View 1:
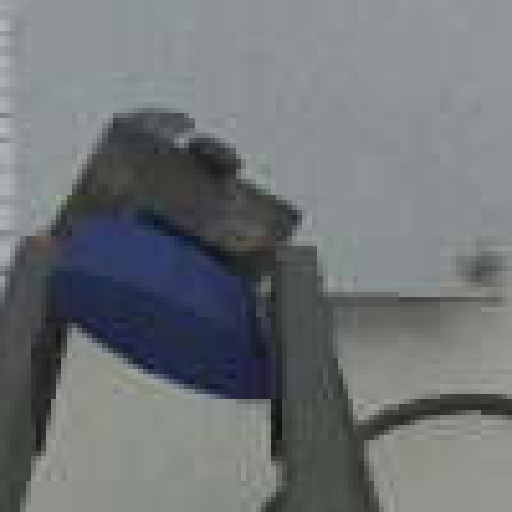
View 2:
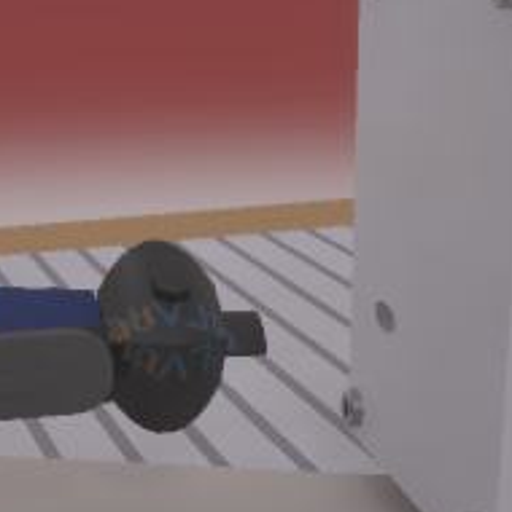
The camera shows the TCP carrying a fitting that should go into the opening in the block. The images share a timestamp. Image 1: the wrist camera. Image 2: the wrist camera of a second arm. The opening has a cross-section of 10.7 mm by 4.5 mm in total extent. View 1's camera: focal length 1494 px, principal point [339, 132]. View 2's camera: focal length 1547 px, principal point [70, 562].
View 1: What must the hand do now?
Swing the fitting's rear end 2.2° farther from the camera, pivoting on its tip. Roll it 27.5° counterclockwise, as seen from its rear end. Shift the fitting 0.28 cm left. Then push it straight in.

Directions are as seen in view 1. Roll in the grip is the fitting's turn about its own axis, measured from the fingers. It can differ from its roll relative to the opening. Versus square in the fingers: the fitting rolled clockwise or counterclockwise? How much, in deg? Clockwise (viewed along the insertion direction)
clockwise, 27.5°
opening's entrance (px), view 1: [155, 124]
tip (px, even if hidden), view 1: [171, 184]
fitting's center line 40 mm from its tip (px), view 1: [164, 330]
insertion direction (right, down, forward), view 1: [-0.07, -0.35, 0.93]
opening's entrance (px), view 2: [384, 317]
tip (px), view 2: [261, 332]
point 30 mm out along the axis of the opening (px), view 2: [194, 330]
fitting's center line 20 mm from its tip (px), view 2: [131, 337]
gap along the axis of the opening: 2.02 cm
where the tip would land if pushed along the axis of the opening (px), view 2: [390, 323]
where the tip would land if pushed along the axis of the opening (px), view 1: [176, 127]
